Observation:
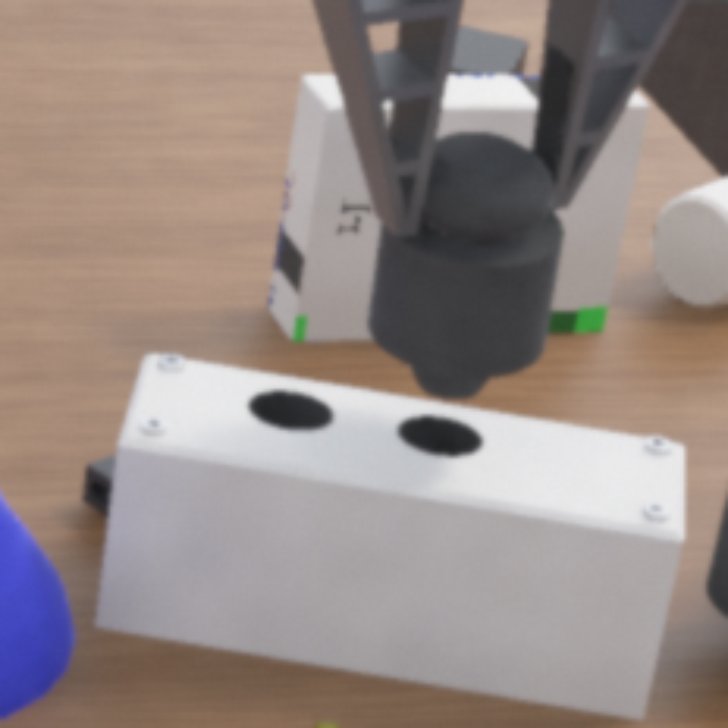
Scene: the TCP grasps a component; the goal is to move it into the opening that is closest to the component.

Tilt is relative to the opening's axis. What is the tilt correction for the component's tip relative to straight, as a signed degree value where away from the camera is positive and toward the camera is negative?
-4°

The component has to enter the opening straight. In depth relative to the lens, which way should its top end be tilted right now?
Away from the lens
